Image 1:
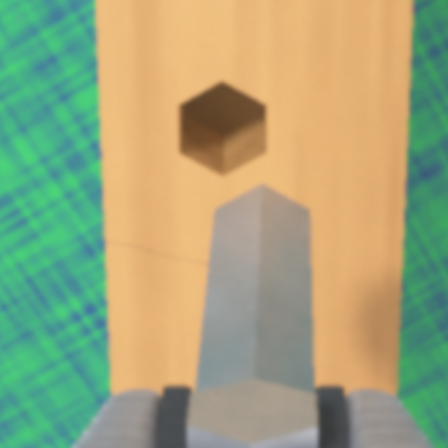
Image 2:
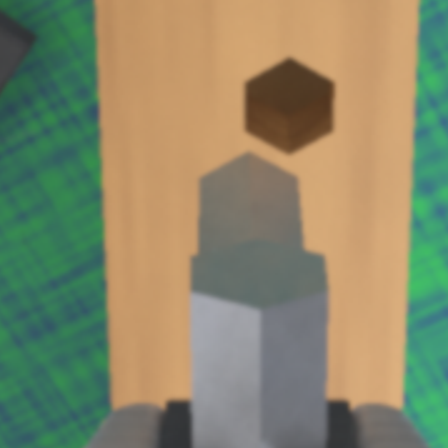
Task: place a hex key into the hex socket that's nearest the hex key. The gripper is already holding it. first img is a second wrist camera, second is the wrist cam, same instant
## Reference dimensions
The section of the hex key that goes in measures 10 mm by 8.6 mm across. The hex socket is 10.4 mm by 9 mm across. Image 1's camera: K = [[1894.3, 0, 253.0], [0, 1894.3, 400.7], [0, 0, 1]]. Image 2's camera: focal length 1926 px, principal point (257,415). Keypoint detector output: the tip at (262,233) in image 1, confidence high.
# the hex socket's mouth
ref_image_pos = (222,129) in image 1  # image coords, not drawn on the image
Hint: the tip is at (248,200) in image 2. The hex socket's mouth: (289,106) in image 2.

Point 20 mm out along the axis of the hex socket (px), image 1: (219,204)
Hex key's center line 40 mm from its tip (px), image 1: (254,433)
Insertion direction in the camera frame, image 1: [0.00, -0.48, 0.88]
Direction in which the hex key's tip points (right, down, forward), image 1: [0.02, -0.44, 0.90]
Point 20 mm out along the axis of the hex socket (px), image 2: (292,181)
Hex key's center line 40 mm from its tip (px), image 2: (256,439)
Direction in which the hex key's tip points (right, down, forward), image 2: [-0.02, -0.51, 0.86]
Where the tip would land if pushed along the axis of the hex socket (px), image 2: (249,103)
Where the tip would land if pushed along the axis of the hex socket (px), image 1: (261,133)

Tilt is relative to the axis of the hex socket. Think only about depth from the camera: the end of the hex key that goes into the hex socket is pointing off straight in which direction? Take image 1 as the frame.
Away from the camera

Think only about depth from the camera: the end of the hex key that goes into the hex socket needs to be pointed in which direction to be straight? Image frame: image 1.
Toward the camera

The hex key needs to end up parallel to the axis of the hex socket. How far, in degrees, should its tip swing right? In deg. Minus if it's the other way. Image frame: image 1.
-1
